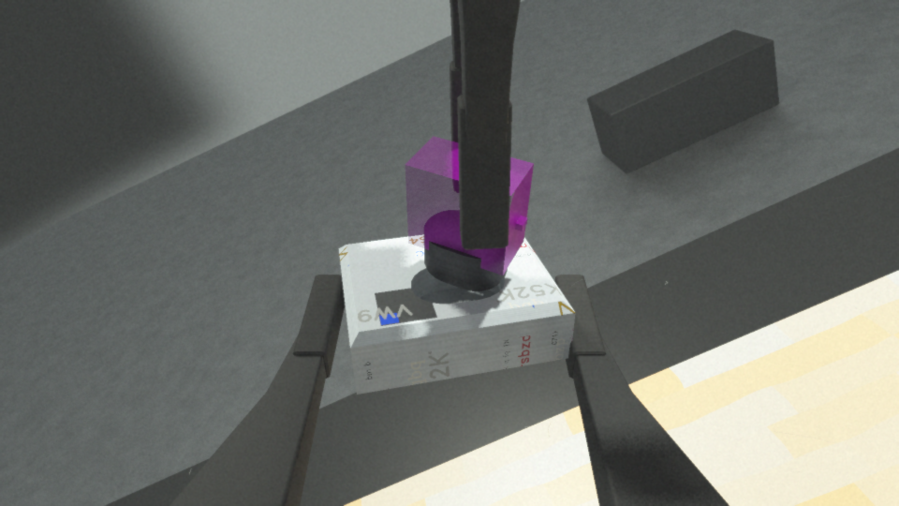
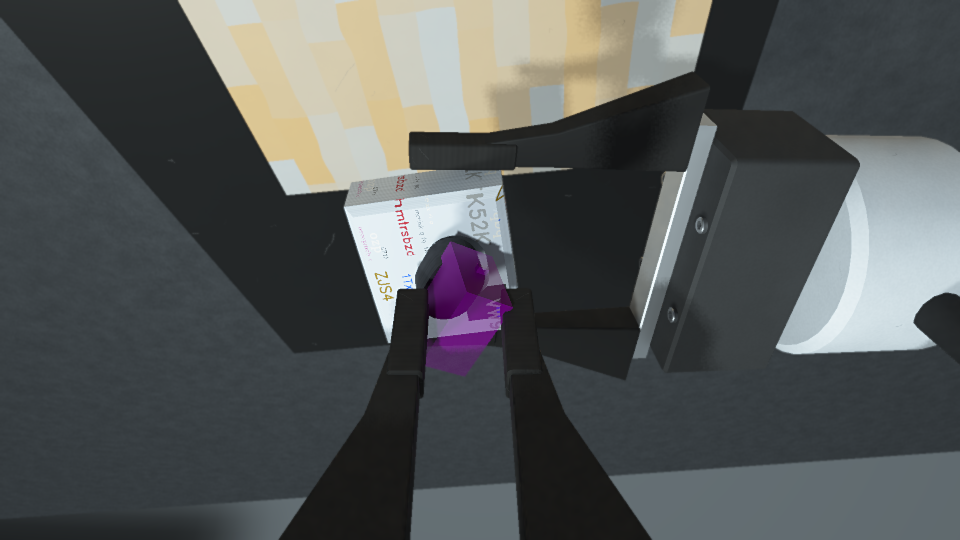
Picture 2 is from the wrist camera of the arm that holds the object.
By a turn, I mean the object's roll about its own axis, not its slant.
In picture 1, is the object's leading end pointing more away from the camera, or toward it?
away

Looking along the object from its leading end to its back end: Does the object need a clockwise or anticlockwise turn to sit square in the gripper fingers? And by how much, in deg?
29.4 degrees clockwise

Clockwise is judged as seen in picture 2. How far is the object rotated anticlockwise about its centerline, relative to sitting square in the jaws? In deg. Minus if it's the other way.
-29.4
